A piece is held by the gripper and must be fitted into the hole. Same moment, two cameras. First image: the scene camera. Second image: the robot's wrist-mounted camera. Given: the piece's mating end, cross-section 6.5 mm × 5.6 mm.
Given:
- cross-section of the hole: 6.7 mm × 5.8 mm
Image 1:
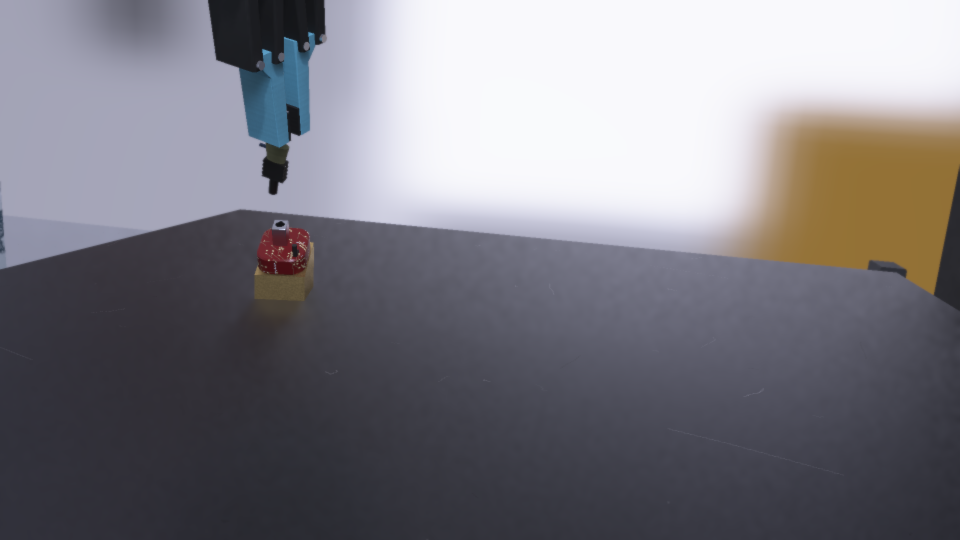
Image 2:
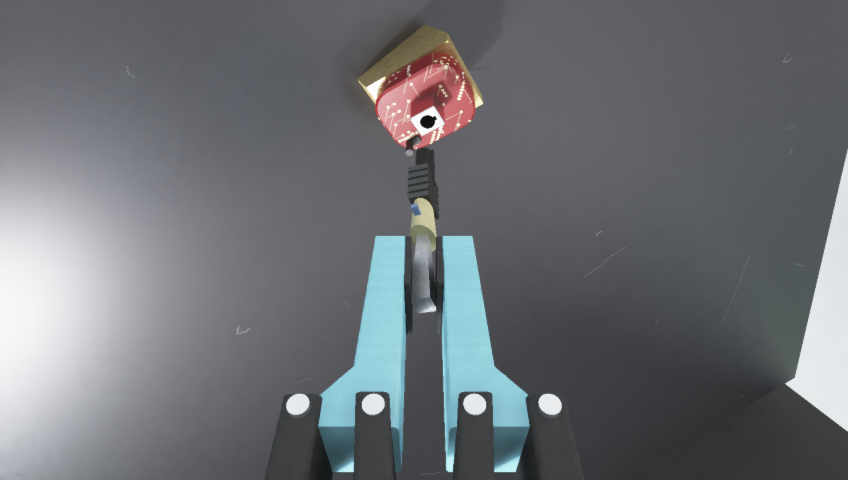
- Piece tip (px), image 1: (272, 192)
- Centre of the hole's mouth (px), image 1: (280, 224)
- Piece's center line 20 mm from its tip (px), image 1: (275, 166)
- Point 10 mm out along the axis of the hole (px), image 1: (278, 211)
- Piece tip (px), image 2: (423, 152)
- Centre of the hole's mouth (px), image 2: (427, 121)
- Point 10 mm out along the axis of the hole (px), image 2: (427, 136)
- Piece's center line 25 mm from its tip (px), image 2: (423, 210)
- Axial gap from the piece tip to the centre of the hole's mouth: 24 mm
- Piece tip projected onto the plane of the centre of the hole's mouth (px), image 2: (423, 117)
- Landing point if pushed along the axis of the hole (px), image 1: (275, 224)

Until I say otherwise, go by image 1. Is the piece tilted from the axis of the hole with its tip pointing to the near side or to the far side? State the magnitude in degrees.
8° to the far side

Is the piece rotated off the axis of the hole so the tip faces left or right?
Left

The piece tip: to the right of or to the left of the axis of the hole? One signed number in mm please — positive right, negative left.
-3

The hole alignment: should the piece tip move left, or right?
Right

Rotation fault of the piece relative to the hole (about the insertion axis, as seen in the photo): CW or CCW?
CW

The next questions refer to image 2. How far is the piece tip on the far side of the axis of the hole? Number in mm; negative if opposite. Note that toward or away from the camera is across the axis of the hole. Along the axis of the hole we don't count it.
-2

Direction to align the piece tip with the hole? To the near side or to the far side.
Far side
